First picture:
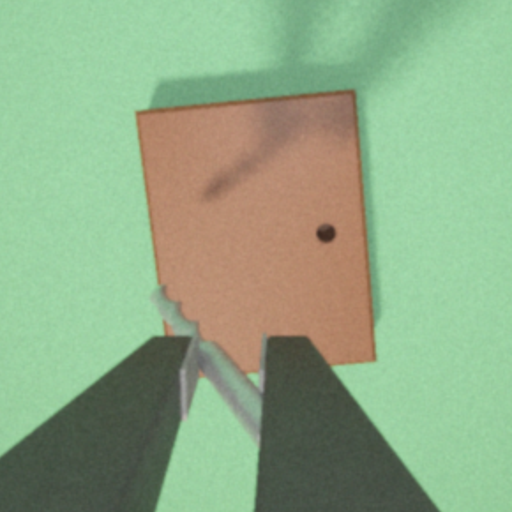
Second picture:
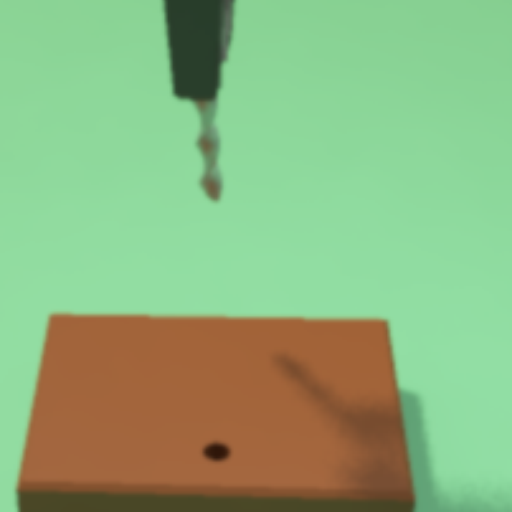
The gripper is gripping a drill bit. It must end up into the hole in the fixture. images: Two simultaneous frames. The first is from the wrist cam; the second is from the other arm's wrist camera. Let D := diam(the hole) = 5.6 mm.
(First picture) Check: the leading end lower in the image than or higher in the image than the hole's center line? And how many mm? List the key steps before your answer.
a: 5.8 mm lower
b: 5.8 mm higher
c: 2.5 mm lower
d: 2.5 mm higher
Leading end at (158, 292), hole at (326, 233)
Gap along the axis ≈ 36.0 mm
Pushed straight in, it lands at (182, 253)
Its miss has a component of 20.6 px down in the image
Scale that way ≈ 3.56 px/mm
Offset = 20.6 / 3.56 = 5.8 mm
Answer: a
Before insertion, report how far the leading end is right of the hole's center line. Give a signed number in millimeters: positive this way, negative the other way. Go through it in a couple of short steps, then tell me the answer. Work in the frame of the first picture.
Leading end at (158, 292), hole at (326, 233)
Gap along the axis ≈ 36.0 mm
Pushed straight in, it lands at (182, 253)
Its miss has a component of 144.0 px left
Scale that way ≈ 3.65 px/mm
Offset = 144.0 / 3.65 = 39.5 mm
Answer: -39.5
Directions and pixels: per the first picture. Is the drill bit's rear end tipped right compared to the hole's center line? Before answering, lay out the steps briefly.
Leading end at (158, 292)
50 mm back along its center line: (230, 382)
If it were straight, that would be at (96, 392)
The difference has a component of 129.5 px right
At about 6.6 px/mm, that's 129.5 / 6.6 = 19.6 mm
Its rear end leans asin(19.6 / 50) = 23° that way, so its leading end points left
Answer: Yes
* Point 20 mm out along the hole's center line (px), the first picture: (331, 250)
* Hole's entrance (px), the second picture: (216, 451)
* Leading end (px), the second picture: (211, 193)
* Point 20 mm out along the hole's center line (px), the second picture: (217, 371)
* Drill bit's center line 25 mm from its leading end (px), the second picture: (205, 116)
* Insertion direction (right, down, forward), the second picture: [0.03, 0.84, 0.55]
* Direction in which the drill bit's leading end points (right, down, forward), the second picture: [0.10, 0.56, 0.83]
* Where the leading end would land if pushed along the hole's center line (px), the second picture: (210, 333)
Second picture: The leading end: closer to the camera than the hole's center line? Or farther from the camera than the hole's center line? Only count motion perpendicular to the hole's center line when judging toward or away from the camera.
Farther
